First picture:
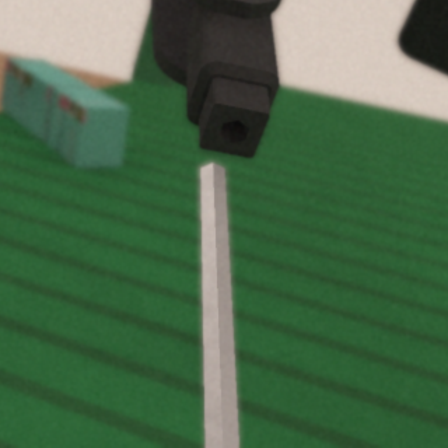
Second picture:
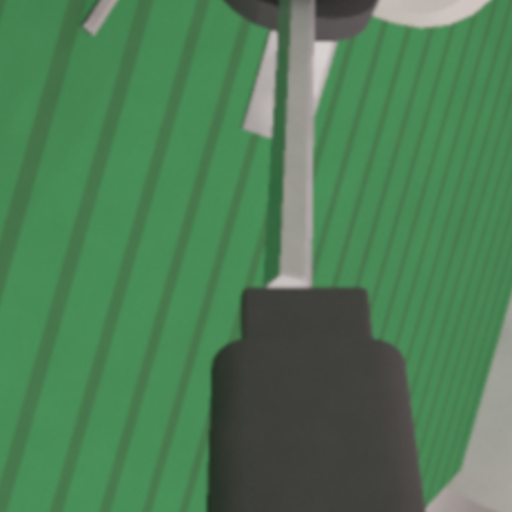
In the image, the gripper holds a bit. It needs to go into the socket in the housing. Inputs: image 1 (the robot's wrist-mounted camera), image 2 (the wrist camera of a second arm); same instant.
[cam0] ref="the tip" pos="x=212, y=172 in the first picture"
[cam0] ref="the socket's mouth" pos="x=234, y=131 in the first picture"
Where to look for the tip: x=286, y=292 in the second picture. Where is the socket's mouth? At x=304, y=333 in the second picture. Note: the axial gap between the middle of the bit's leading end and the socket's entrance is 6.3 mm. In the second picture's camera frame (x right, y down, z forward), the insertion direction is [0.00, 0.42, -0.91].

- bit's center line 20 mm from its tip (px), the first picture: x=217, y=323
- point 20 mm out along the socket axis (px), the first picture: x=241, y=273
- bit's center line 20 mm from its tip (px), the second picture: x=293, y=109
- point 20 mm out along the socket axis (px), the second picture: x=294, y=129
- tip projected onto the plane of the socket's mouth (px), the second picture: x=289, y=366
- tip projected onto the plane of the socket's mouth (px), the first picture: x=211, y=132

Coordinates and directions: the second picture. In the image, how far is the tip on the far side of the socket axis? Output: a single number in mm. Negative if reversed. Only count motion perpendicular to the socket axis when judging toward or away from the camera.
2.4

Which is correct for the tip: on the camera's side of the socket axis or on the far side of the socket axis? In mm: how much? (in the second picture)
2.4 mm to the far side

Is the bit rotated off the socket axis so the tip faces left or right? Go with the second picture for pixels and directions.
left

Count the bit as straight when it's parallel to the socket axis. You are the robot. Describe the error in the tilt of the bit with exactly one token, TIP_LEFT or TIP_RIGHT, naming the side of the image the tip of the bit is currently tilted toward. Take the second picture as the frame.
TIP_LEFT

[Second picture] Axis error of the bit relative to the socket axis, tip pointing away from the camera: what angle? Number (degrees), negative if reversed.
0

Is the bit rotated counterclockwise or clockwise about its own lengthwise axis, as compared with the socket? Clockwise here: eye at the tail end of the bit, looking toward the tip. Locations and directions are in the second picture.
counterclockwise

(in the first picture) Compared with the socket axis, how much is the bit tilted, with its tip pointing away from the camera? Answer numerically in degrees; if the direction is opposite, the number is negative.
3

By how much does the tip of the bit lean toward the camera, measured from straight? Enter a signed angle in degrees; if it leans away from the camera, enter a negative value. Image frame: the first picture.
-3°
